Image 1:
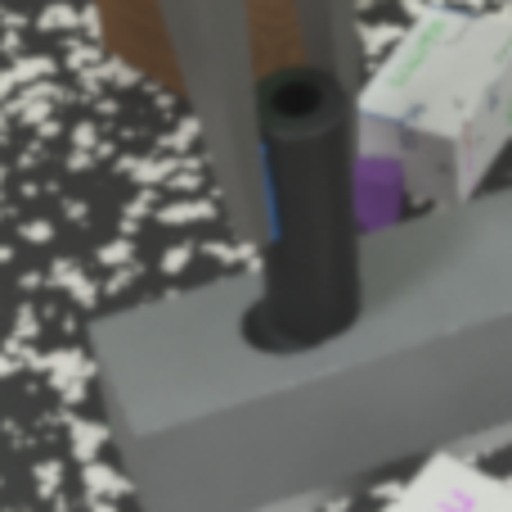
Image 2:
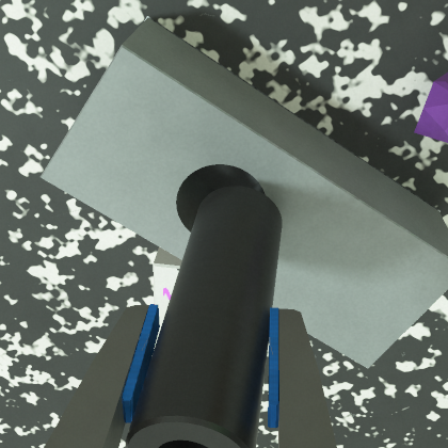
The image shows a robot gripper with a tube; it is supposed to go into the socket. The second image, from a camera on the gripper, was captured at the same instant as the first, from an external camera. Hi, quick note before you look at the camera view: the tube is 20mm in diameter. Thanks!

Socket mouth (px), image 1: (290, 320)
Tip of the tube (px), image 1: (313, 306)
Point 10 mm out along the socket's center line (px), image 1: (284, 282)
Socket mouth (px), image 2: (221, 205)
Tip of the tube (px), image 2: (239, 220)
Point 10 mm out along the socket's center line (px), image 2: (217, 228)
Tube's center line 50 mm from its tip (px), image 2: (197, 417)
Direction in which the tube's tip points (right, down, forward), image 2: [0.11, -0.50, 0.86]
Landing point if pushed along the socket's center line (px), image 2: (239, 216)
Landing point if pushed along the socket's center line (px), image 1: (314, 312)
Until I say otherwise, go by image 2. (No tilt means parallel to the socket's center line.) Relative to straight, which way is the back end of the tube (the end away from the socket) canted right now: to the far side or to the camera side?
Far side
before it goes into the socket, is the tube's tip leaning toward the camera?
yes
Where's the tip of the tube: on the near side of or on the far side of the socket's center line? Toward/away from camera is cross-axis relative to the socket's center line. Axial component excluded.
Far side
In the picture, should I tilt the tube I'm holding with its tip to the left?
Yes
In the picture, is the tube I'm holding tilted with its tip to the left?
No
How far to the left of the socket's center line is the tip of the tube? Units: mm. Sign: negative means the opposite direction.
-4.7
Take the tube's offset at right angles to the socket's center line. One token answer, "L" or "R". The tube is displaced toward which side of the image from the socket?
R
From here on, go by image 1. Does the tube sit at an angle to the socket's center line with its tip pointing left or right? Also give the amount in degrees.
Left, 3 degrees
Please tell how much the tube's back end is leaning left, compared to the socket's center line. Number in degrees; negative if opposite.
-3
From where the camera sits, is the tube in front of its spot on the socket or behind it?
behind
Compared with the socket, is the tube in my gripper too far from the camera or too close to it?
It's too far from the camera.
